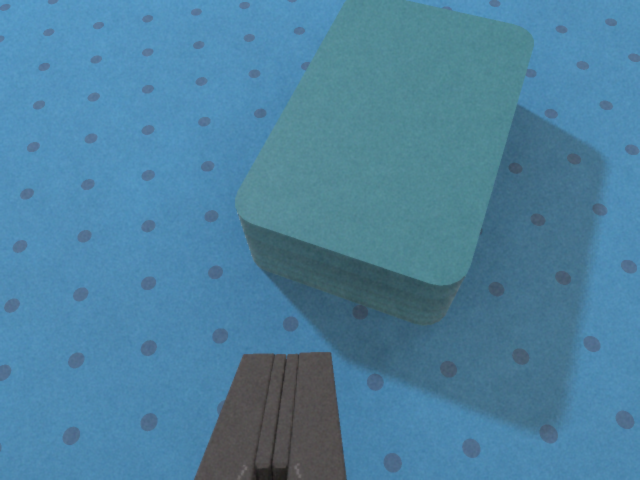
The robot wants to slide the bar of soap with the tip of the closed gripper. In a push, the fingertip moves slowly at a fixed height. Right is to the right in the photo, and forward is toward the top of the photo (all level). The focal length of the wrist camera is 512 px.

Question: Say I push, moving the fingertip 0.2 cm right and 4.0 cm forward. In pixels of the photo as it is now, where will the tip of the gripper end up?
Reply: [301, 220]

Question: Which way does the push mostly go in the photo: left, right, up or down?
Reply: up

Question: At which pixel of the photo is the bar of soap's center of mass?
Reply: [392, 144]

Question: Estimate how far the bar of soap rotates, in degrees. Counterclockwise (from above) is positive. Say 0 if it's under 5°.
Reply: -6
